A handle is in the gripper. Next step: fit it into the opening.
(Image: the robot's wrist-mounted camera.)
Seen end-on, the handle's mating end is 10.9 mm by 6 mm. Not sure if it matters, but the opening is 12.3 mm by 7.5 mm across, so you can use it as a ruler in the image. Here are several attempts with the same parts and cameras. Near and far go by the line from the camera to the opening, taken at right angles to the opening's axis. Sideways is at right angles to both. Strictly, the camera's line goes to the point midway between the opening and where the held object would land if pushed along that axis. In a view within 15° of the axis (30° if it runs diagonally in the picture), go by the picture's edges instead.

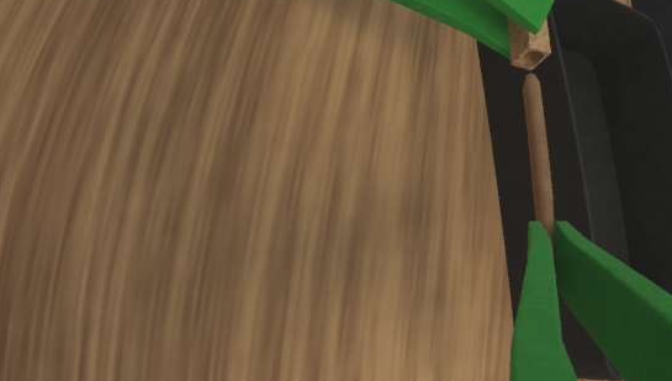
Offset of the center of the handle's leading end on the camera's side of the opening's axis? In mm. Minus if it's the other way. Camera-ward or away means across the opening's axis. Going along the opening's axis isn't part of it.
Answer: -1.2
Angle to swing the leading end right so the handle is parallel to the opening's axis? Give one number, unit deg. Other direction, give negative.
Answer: +2
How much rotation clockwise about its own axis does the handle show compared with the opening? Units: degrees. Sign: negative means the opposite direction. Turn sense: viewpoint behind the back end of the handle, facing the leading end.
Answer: -26
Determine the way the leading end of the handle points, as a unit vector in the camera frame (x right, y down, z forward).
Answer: [-0.03, -0.98, 0.21]
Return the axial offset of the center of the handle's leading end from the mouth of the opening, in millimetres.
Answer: 7.7

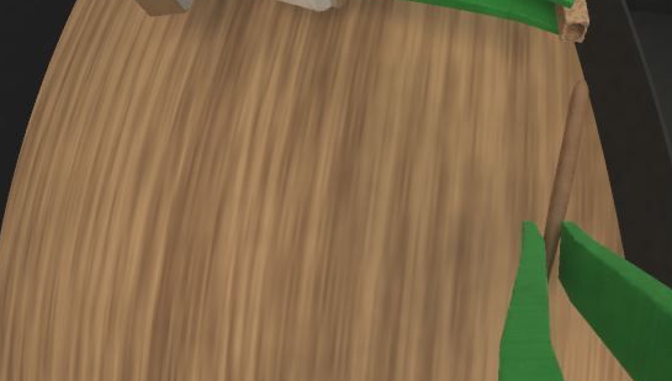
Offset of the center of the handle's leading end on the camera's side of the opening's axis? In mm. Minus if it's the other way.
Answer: -2.3
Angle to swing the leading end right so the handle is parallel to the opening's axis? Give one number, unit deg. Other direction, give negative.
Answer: -15
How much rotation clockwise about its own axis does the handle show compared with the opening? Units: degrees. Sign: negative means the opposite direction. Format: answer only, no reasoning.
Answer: +1
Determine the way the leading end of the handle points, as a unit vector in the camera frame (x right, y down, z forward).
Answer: [0.26, -0.95, 0.19]
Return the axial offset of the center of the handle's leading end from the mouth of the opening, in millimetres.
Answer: 23.7

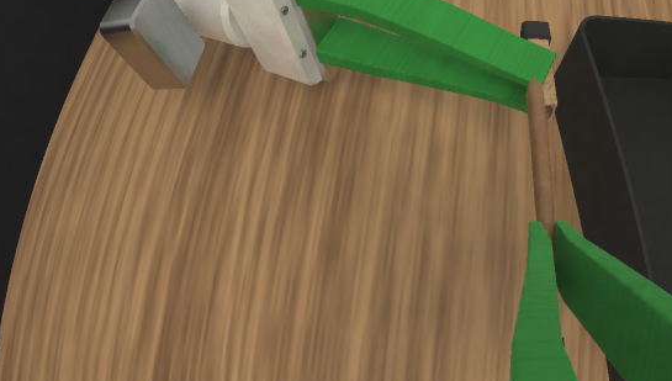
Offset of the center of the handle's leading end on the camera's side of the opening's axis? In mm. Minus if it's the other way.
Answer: +23.4
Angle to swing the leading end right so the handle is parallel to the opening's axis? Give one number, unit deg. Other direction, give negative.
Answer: 0
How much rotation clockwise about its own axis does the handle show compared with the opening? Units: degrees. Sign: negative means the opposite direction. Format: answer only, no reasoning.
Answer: 0
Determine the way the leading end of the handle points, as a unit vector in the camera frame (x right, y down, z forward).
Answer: [0.00, -0.97, 0.26]
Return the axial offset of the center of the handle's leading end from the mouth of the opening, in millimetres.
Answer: 0.3

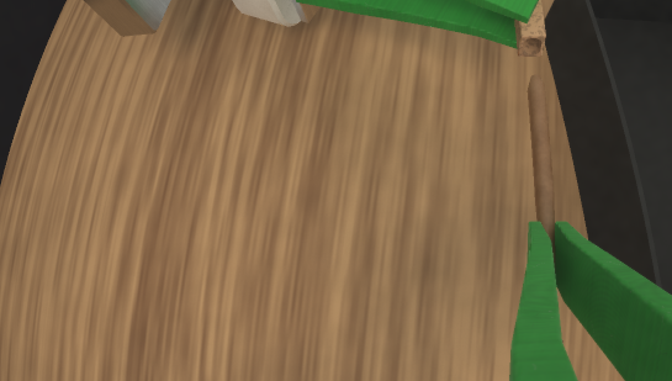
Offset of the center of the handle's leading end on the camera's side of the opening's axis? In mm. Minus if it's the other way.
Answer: 0.0
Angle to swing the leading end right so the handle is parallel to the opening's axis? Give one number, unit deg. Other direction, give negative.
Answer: 0
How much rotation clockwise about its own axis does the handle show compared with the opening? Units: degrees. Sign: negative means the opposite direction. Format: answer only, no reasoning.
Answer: 0
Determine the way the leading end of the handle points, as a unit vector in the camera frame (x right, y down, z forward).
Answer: [0.00, -0.98, 0.22]
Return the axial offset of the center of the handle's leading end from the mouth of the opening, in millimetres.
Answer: 15.3

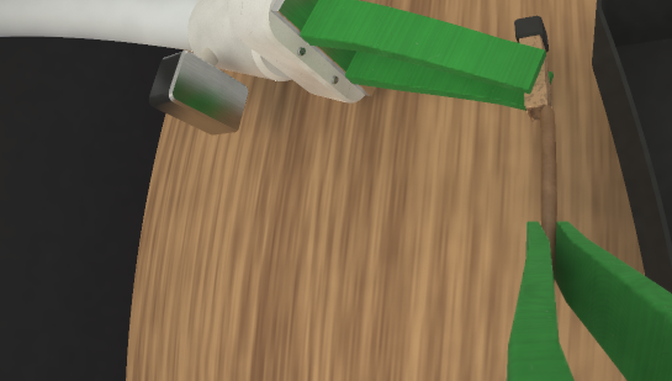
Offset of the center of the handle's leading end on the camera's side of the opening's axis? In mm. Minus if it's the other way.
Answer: +4.4
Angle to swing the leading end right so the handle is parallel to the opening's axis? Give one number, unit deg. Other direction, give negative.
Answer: -3
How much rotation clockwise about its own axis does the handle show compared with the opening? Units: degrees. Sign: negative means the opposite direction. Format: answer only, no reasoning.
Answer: +9
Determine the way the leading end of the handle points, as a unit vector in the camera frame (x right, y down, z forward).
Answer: [0.12, -0.86, 0.50]
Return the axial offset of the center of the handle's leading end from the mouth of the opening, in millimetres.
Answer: 1.2

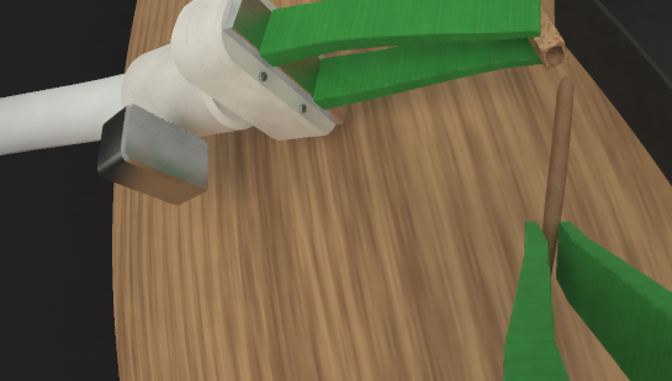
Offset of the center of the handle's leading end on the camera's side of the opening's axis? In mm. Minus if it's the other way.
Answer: -1.4
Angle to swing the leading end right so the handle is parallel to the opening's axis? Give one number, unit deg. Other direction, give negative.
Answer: -30
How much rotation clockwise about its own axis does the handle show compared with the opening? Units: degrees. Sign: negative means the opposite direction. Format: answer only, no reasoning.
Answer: +17
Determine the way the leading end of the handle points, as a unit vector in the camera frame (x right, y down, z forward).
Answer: [0.17, -0.97, 0.19]
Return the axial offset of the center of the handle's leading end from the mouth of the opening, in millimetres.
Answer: 11.5

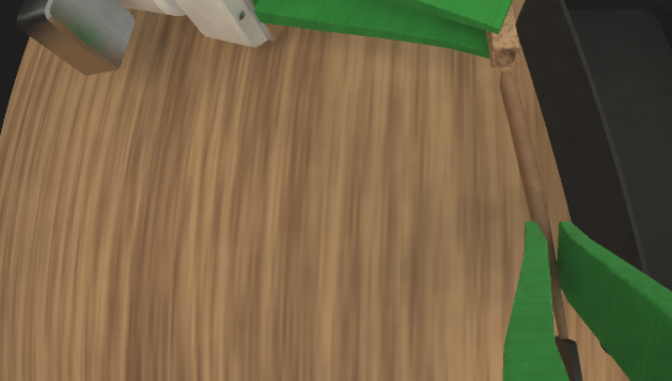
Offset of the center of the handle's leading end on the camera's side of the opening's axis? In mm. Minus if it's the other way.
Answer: +1.7
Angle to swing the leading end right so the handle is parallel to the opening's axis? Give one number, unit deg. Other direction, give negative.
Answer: +5
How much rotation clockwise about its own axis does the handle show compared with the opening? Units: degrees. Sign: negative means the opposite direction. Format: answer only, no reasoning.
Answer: -3
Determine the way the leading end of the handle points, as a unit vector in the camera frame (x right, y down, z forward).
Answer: [-0.18, -0.97, 0.15]
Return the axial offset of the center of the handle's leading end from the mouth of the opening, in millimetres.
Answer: 8.3

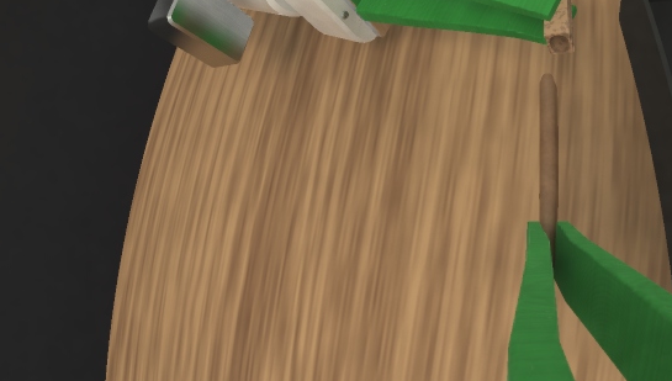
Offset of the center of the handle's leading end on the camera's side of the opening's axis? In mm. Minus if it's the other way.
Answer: -1.7
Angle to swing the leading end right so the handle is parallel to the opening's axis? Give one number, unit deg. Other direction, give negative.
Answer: 0
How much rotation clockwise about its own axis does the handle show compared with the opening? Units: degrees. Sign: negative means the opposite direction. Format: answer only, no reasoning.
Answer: 0
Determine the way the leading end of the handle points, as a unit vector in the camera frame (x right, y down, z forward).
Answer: [0.07, -0.98, 0.19]
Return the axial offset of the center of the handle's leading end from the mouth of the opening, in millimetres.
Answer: 14.5
